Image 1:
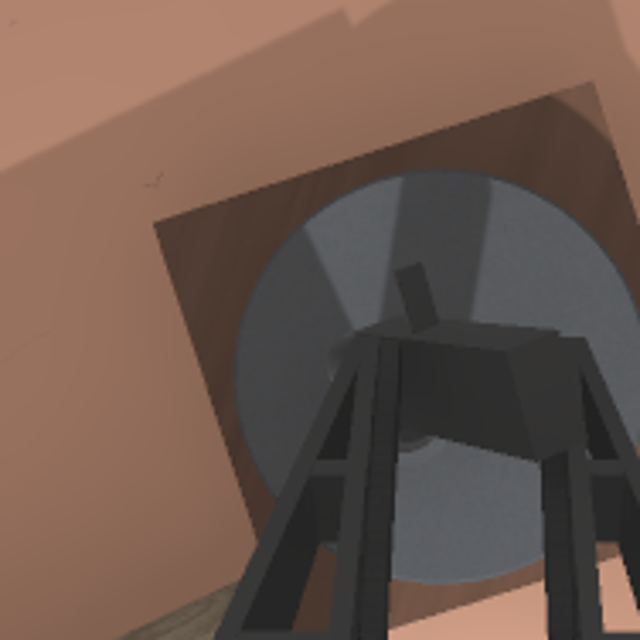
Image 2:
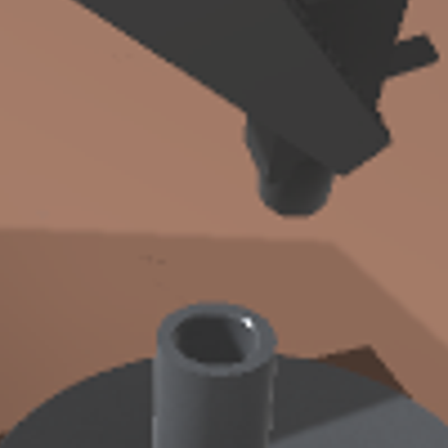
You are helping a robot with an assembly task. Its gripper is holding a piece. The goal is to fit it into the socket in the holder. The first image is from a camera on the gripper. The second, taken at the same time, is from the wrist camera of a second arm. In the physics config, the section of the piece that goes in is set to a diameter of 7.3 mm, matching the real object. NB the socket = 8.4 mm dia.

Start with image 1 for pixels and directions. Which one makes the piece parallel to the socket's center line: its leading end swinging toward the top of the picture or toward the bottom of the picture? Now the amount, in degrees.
down, 1°
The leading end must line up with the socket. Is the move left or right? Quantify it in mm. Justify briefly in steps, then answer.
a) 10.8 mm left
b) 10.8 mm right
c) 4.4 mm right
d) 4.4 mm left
Leading end at (356, 363), socket at (403, 416)
Gap along the axis ≈ 15.2 mm
Pushed straight in, it lands at (367, 355)
Its miss has a component of 36.4 px left
Scale that way ≈ 8.28 px/mm
Offset = 36.4 / 8.28 = 4.4 mm
Final answer: c
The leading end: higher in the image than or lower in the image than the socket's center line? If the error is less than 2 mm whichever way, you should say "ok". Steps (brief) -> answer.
Leading end at (356, 363), socket at (403, 416)
Gap along the axis ≈ 15.2 mm
Pushed straight in, it lands at (367, 355)
Its miss has a component of 60.8 px toward the top of the picture
Scale that way ≈ 8.26 px/mm
Offset = 60.8 / 8.26 = 7.4 mm
Final answer: higher
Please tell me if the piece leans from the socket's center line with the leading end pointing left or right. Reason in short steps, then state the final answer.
Leading end at (356, 363)
30 mm back along its center line: (490, 386)
If it were straight, that would be at (326, 385)
The difference has a component of 162.2 px right
At about 11.12 px/mm, that's 162.2 / 11.12 = 14.6 mm
Its rear end leans asin(14.6 / 30) = 29° that way, so its leading end points left
Final answer: left
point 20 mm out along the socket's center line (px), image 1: (393, 435)
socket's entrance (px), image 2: (216, 338)
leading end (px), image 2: (293, 186)
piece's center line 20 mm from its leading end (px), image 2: (318, 83)
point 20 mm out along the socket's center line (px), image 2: (226, 171)
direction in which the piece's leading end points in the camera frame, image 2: [-0.03, 0.41, 0.91]
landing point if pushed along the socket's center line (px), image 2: (283, 309)
